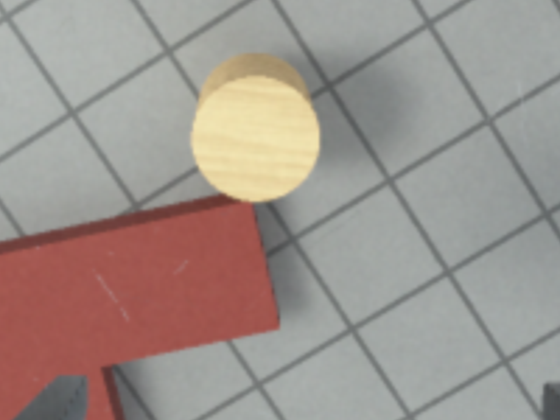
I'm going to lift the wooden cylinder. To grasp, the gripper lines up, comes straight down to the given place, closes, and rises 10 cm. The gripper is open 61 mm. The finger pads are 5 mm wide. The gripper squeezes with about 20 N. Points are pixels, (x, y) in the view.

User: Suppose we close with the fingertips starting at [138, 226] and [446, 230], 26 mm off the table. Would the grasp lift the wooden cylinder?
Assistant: No.
